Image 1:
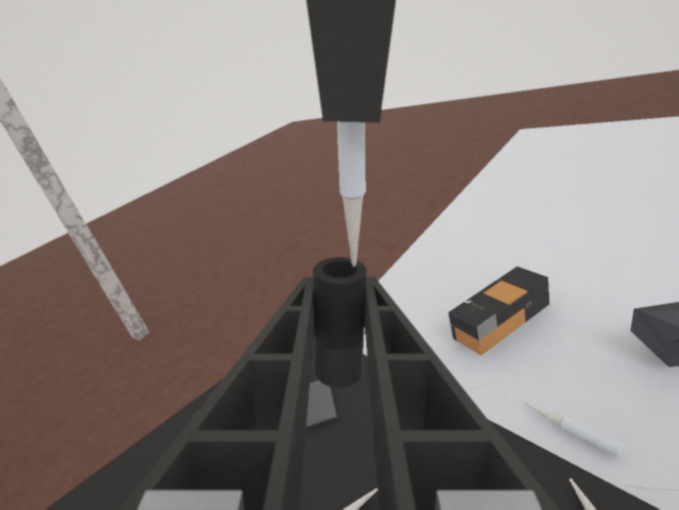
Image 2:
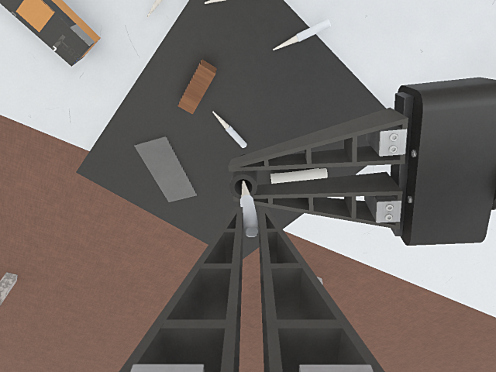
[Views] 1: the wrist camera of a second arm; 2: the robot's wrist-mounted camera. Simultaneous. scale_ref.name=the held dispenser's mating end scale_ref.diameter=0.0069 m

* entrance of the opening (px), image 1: (339, 269)
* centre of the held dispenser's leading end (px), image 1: (354, 265)
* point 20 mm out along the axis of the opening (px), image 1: (340, 220)
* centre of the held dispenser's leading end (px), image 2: (243, 181)
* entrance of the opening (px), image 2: (243, 187)
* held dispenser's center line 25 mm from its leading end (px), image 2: (246, 197)
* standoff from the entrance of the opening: 2.2 mm
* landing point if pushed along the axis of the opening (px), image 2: (243, 180)
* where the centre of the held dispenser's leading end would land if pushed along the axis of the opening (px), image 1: (354, 270)

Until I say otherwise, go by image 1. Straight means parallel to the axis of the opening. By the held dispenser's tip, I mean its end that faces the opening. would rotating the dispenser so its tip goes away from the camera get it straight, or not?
no

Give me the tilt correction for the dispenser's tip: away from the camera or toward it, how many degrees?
Toward the camera, 7°

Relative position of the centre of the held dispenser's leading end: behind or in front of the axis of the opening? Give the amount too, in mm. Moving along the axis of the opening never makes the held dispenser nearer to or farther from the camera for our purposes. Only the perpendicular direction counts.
0.7 mm in front

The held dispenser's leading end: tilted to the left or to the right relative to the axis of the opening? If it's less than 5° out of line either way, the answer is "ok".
ok

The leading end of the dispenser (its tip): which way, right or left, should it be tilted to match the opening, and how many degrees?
Left, 2°

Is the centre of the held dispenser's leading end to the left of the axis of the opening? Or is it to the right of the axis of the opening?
right

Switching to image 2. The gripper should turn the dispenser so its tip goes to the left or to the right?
So the tip goes to the right.
